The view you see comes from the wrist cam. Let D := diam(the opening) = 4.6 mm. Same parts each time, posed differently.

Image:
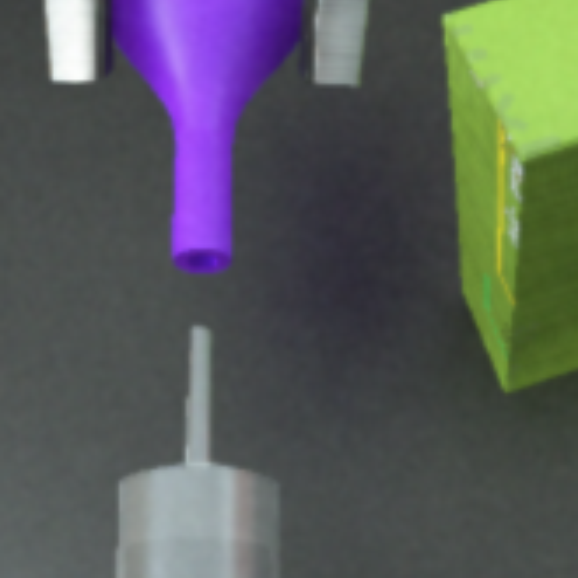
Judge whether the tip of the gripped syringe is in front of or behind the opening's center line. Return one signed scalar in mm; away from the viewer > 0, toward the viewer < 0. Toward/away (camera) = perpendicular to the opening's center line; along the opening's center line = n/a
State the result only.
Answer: 0
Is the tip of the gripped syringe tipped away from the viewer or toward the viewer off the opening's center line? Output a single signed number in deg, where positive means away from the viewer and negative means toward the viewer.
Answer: 0
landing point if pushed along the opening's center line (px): [202, 261]
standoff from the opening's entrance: 11 mm

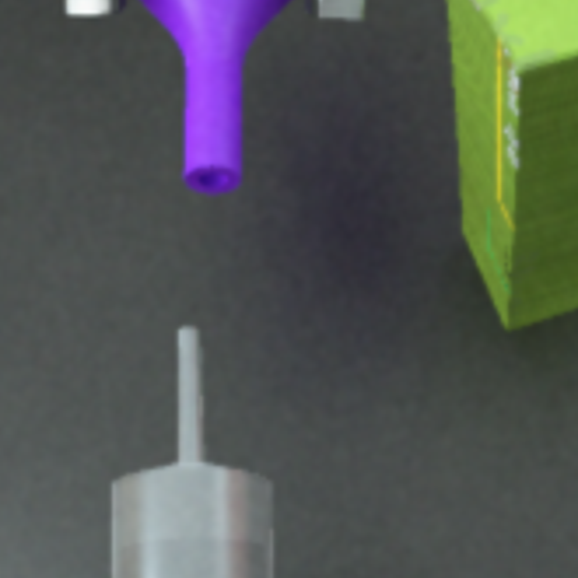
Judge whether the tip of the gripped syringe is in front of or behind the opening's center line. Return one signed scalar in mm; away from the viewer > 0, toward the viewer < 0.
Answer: 0
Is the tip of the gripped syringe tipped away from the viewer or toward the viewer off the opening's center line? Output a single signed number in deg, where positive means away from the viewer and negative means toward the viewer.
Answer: 0
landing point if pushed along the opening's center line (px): [192, 178]
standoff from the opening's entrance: 26 mm

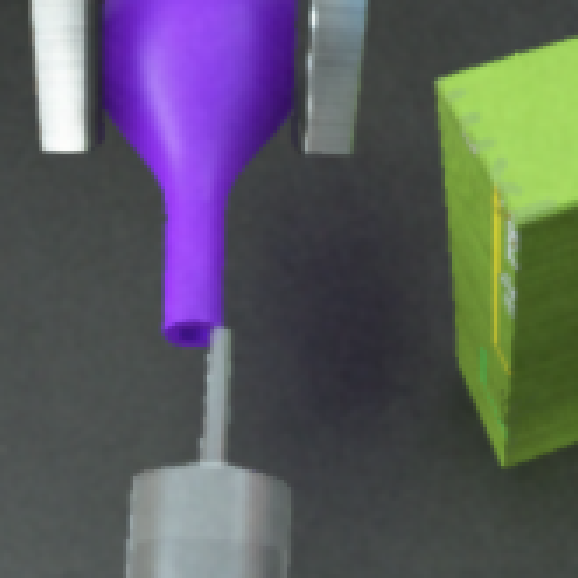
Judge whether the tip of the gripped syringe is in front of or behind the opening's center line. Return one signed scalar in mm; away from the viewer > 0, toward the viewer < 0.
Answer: -2
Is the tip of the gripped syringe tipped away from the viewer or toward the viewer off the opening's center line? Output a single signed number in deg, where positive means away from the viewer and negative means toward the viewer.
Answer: -5
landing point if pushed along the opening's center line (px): [221, 329]
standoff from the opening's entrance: 0 mm

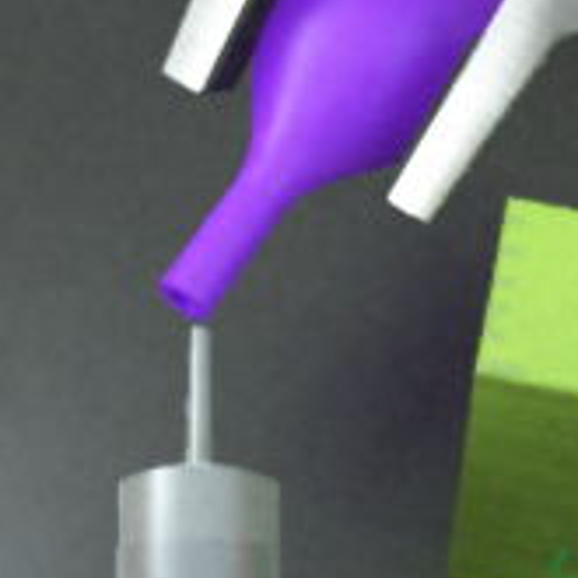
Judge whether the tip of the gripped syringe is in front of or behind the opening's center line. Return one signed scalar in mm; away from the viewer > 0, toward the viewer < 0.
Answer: -3
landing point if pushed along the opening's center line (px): [213, 314]
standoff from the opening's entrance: 3 mm

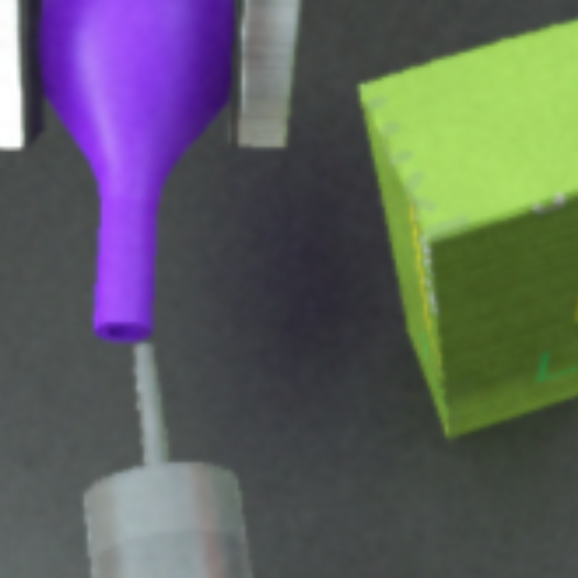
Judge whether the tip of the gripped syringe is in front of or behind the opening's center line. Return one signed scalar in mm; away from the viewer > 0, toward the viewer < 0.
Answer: 0
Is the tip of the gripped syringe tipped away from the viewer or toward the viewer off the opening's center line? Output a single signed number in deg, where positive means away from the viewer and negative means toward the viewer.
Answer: 7
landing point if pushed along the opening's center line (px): [143, 333]
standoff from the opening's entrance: 2 mm

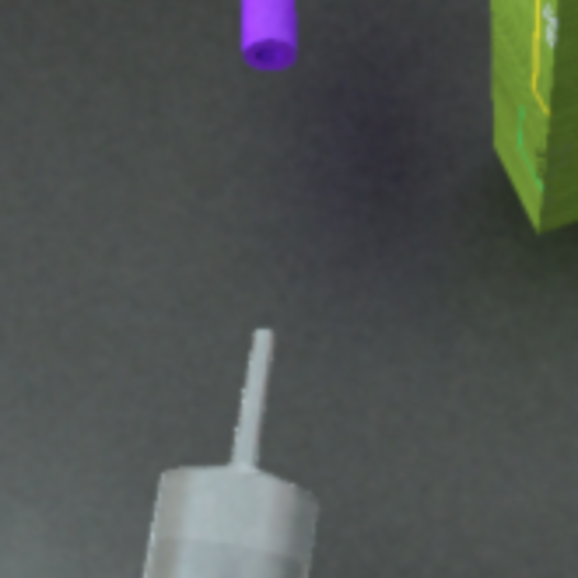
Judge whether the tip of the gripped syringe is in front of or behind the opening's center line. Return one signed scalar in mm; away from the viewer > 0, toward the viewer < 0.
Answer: 0
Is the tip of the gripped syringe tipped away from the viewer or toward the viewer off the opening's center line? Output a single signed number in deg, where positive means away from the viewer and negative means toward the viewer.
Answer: -2
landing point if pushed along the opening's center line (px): [262, 54]
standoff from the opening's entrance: 50 mm

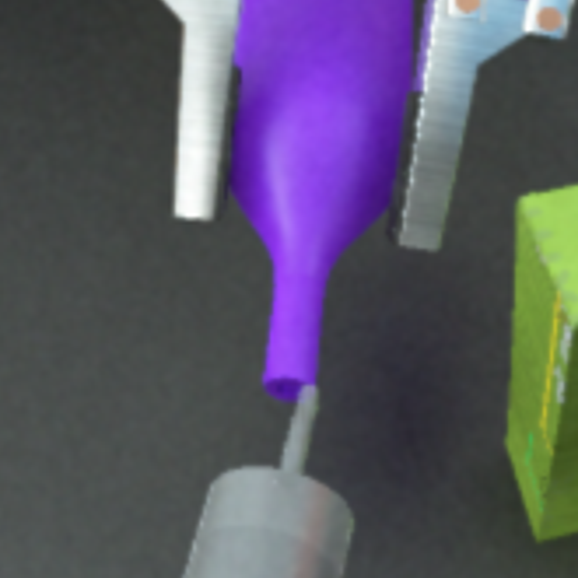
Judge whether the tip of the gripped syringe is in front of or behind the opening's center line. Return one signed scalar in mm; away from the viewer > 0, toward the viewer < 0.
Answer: -8
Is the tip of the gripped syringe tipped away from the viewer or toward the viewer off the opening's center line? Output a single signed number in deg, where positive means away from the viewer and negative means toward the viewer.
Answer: 10
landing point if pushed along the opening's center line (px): [313, 369]
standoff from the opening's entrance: 4 mm

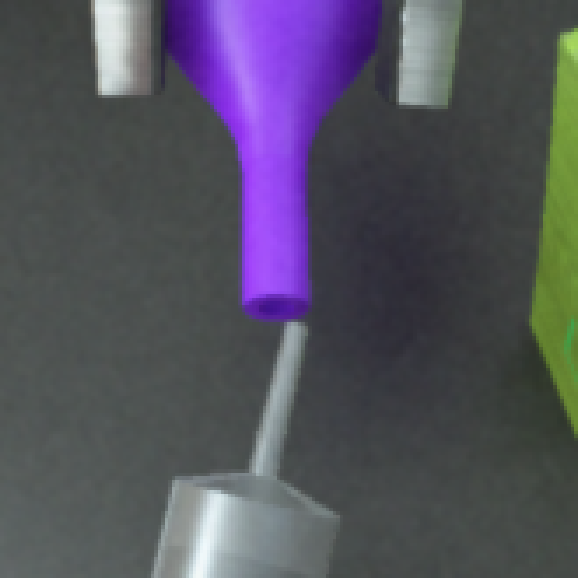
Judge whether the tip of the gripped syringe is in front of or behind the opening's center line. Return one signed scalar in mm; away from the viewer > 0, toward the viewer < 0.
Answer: 0
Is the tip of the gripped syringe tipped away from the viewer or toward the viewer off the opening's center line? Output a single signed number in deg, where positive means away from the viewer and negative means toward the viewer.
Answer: -14
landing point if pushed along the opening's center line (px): [297, 308]
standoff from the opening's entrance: 2 mm
